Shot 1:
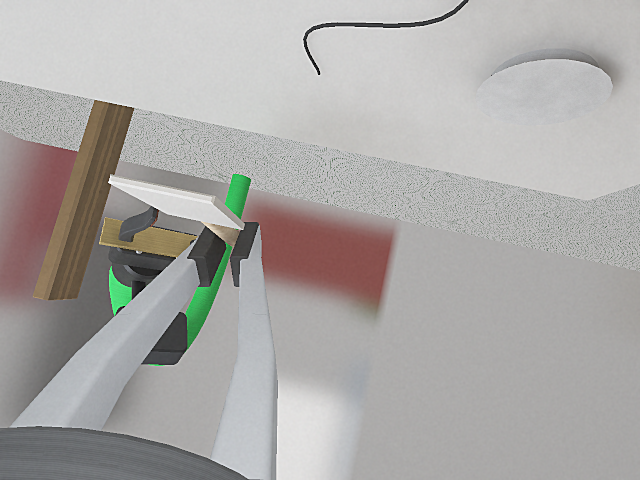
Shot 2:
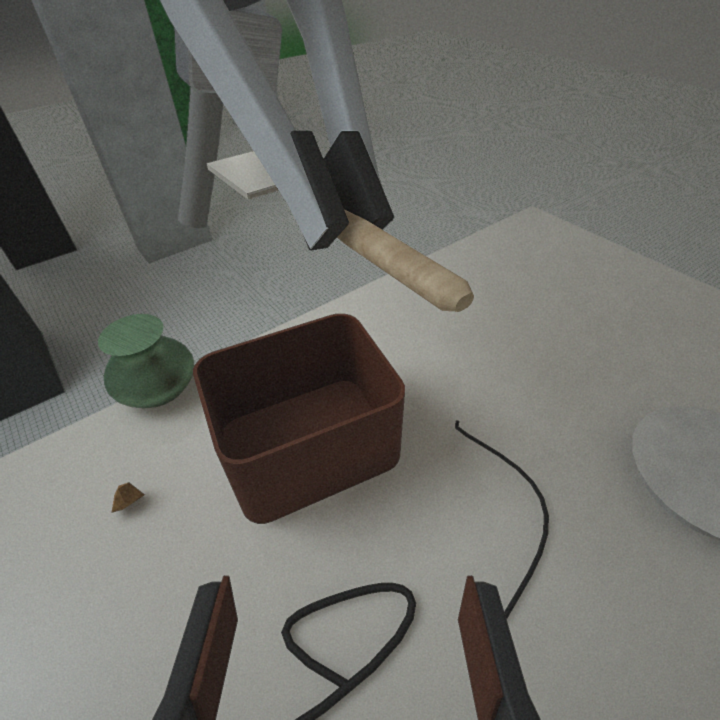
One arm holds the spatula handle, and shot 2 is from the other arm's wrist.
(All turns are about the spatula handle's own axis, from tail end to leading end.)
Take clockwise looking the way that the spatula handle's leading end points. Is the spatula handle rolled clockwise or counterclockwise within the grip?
clockwise

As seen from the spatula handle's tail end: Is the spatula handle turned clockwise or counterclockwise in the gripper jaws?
clockwise

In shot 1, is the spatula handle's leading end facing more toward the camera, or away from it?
away
